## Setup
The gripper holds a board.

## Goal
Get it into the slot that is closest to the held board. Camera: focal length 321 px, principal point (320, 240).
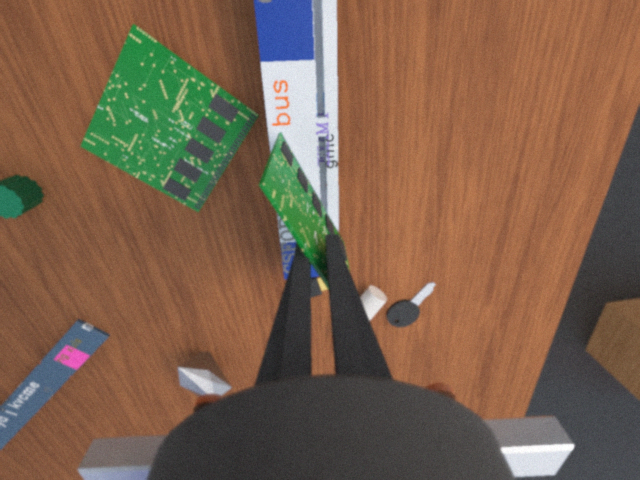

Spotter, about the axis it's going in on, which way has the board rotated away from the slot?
Counterclockwise

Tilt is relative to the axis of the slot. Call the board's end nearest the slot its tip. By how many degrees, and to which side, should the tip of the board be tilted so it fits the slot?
5° to the left

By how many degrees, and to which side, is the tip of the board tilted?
5° to the right

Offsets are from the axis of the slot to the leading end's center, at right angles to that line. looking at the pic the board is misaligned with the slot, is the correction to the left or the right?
to the right

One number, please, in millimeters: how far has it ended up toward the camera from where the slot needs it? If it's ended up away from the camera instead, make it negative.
+10.2 mm

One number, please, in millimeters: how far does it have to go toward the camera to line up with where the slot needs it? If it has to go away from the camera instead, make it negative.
-10.2 mm

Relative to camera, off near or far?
Near

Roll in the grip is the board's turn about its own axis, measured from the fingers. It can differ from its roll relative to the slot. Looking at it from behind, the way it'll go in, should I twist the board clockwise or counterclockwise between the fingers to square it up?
clockwise
